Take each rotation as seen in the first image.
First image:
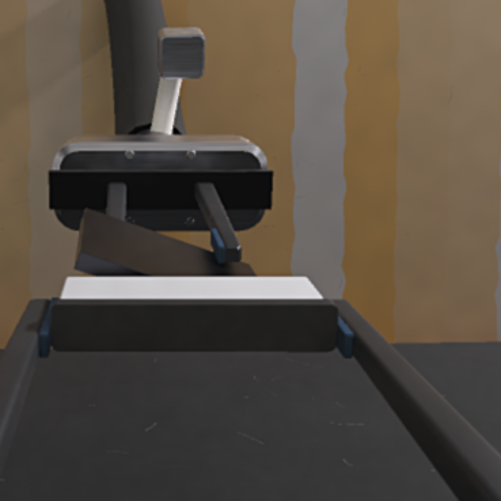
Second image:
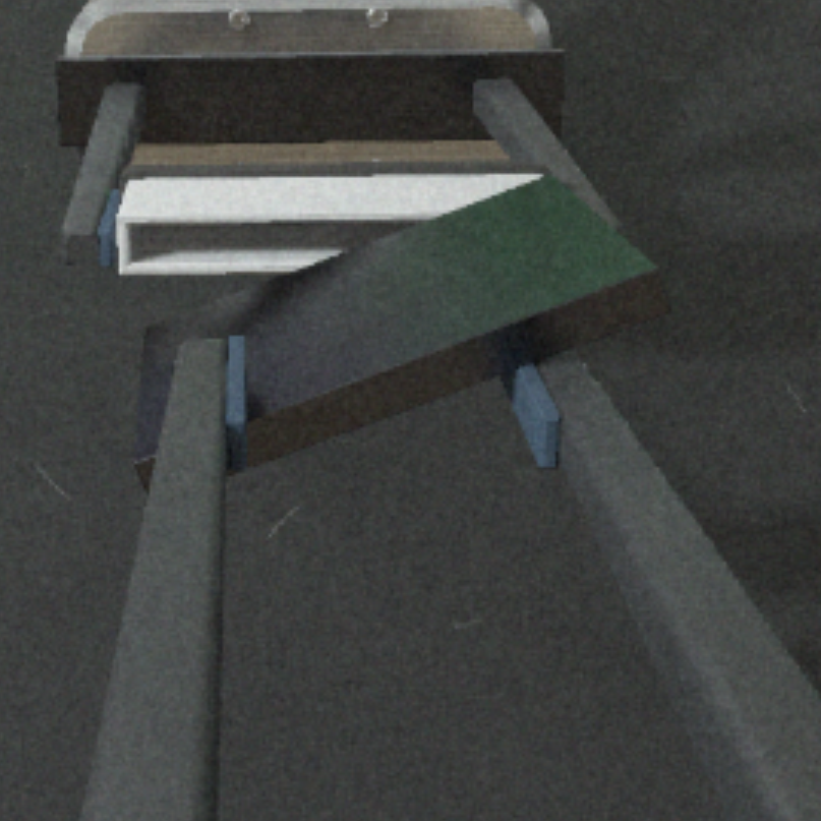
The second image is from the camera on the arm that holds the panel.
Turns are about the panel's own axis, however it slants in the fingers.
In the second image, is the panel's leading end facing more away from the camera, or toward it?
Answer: Away
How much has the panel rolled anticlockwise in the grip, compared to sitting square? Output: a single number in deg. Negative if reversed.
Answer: -20
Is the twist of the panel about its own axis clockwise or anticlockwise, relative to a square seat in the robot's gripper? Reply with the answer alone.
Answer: Clockwise
